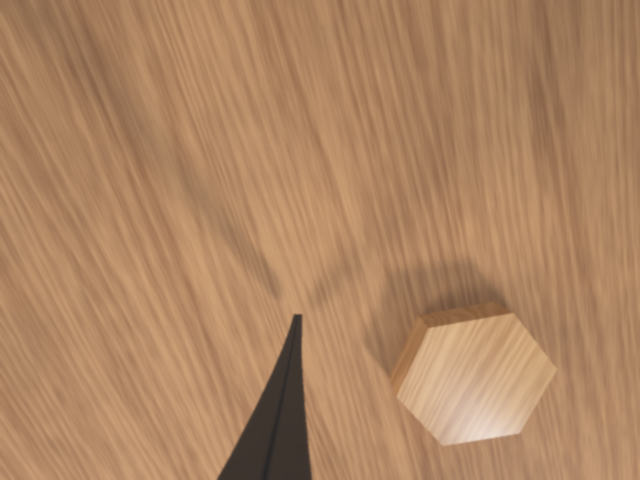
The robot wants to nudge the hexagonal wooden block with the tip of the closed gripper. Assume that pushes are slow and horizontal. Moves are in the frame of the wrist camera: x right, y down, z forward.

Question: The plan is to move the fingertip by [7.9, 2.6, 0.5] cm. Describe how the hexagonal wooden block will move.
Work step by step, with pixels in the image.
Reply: The push goes from [298, 322] to [445, 367].
In the image, it goes mostly right.
The center of mass is at [468, 374].
The push's line passes through the center of mass.
Pushing right, through the center of mass, slides it with almost no turn.
Answer: It slides along with almost no turn.

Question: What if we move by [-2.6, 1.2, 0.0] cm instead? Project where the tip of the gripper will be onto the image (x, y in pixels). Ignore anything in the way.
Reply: [248, 345]
